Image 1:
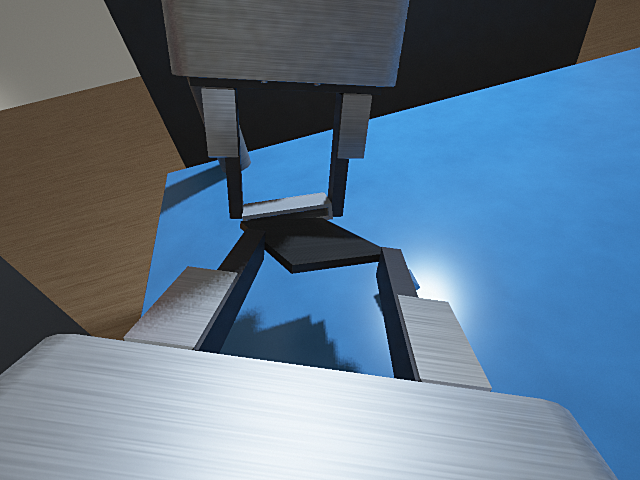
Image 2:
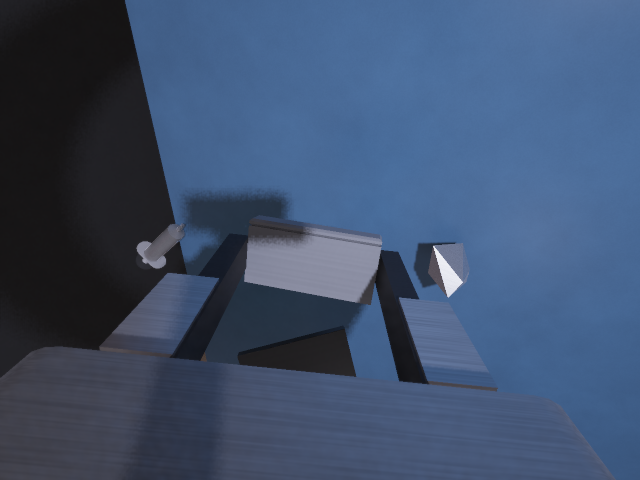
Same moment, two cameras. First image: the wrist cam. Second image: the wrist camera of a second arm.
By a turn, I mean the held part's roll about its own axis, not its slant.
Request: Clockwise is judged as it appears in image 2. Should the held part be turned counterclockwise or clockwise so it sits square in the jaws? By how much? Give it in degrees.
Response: Counterclockwise, 2°
